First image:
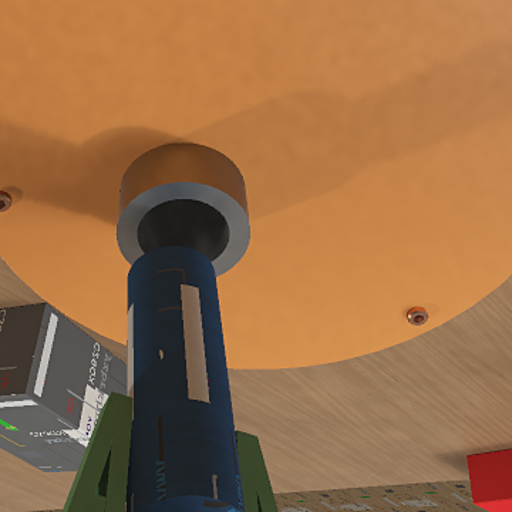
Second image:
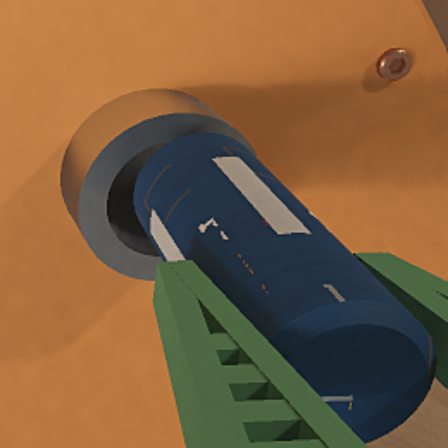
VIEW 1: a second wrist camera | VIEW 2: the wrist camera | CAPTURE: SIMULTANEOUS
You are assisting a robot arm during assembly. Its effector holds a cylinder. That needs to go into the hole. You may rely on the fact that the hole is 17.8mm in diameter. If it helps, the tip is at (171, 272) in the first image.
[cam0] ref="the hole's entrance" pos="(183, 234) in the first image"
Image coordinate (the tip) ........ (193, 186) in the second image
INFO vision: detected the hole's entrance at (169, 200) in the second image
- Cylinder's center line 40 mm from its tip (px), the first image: (184, 493)
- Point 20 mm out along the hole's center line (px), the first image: (185, 321)
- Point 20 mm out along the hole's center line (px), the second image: (222, 263)
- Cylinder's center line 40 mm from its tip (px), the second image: (317, 348)
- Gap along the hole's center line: 5.8 mm
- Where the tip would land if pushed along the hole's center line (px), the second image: (178, 171)
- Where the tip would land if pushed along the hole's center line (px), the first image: (171, 249)

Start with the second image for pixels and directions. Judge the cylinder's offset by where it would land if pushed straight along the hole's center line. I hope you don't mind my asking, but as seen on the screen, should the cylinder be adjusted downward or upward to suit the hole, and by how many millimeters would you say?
Downward, 4.4 mm

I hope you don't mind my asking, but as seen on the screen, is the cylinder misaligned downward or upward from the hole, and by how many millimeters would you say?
Upward, 4.4 mm

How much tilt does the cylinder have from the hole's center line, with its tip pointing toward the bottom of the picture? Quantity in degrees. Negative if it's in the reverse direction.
-1

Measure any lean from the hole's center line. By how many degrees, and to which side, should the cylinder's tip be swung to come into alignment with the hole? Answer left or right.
3 degrees, left

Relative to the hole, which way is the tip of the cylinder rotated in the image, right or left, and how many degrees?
Right, 3 degrees

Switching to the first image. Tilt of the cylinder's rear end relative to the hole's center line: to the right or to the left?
Right

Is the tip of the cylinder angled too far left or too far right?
Too far left

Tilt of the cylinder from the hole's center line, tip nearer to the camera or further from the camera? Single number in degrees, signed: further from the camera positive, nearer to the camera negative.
0
